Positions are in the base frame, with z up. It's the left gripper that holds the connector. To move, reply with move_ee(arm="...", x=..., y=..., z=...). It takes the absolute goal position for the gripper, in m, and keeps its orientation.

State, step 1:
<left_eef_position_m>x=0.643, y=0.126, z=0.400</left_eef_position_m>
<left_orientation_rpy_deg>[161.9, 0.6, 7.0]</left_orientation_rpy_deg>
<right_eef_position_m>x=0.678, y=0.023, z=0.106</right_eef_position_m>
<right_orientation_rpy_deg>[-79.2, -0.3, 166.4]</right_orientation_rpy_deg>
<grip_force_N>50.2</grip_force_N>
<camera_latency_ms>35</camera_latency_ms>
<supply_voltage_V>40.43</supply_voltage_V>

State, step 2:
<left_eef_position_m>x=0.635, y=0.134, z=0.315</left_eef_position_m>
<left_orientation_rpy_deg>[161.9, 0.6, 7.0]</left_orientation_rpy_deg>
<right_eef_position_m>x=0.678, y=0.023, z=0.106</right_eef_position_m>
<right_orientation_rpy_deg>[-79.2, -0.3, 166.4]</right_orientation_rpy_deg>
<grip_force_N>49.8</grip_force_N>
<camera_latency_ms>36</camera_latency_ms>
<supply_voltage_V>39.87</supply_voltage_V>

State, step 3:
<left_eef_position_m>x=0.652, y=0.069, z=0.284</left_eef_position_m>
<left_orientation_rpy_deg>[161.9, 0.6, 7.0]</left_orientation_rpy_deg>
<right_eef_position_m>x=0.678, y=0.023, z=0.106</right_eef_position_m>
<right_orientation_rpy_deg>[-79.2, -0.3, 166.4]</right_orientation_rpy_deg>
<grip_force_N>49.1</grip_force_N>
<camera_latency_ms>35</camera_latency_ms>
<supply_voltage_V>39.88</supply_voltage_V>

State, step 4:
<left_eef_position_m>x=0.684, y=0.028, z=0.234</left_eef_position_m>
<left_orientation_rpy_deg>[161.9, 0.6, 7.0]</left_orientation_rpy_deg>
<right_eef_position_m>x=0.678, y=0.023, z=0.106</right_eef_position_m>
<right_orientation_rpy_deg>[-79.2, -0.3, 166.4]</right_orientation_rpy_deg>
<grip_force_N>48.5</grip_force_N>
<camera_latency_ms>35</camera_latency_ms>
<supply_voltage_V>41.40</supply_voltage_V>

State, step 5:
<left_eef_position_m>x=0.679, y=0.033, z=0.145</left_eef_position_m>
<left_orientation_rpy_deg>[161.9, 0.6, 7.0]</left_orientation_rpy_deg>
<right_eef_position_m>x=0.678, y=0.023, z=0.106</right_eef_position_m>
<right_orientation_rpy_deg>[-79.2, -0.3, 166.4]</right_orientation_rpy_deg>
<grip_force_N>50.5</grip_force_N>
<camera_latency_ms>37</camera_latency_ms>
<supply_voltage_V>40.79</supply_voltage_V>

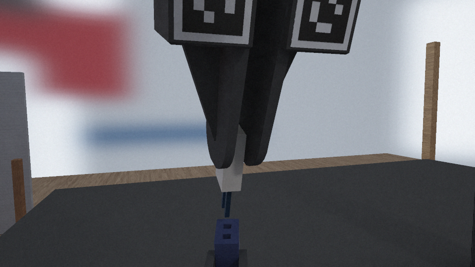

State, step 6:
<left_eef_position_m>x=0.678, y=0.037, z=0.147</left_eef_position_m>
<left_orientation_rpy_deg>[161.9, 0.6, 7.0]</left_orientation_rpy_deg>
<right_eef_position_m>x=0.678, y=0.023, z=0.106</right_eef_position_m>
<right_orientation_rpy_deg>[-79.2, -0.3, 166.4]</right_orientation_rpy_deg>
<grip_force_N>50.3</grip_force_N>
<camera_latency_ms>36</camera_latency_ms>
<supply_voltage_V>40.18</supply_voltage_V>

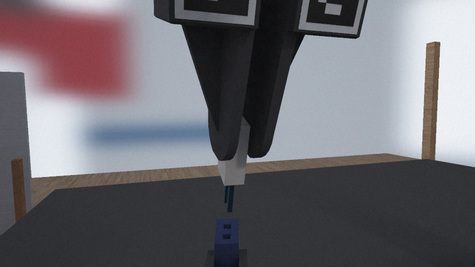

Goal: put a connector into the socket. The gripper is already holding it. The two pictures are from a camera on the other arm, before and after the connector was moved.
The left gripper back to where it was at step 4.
move_ee(arm="left", x=0.684, y=0.028, z=0.234)
